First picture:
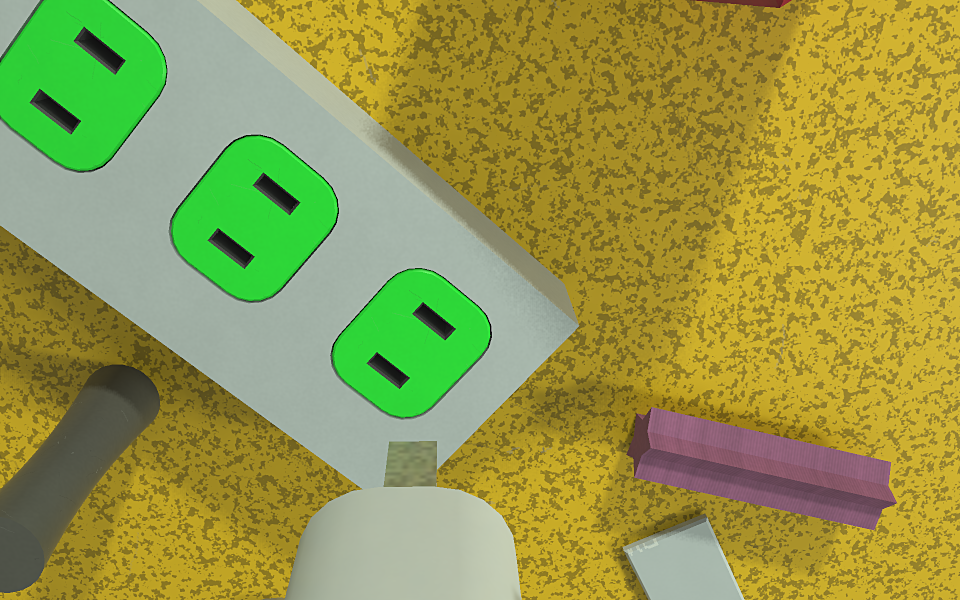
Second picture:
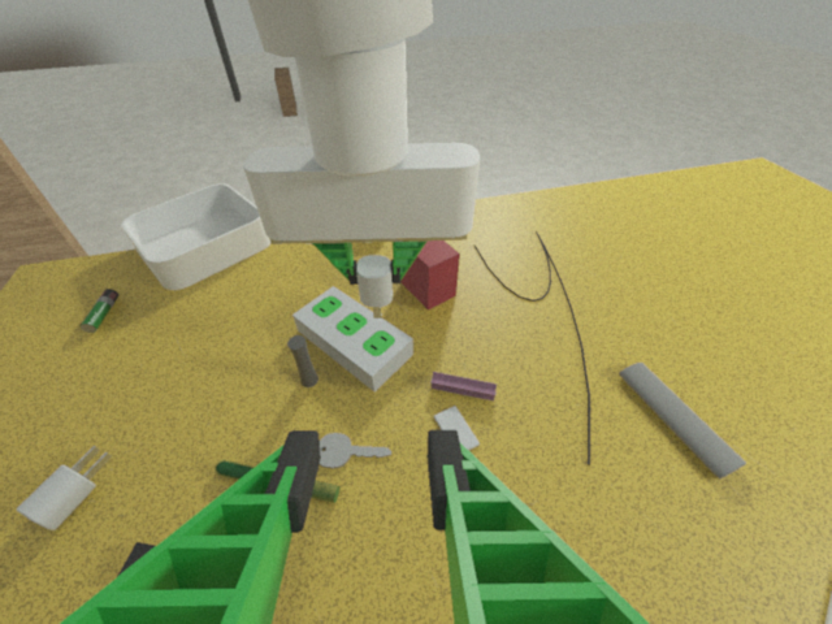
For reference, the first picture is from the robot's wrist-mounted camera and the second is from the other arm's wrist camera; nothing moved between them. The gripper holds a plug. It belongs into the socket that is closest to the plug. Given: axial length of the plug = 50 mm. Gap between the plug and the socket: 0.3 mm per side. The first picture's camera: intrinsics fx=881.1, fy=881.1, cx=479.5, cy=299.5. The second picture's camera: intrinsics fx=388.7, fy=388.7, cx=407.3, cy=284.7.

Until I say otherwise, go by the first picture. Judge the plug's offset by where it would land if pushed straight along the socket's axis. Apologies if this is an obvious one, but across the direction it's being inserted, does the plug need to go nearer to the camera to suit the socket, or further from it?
nearer
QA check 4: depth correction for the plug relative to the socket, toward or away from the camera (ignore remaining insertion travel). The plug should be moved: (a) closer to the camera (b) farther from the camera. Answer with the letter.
a
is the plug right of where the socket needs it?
yes
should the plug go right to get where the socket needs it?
no
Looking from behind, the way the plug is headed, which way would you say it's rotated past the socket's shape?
Counterclockwise.
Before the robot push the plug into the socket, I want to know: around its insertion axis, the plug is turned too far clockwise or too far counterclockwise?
Too far counterclockwise
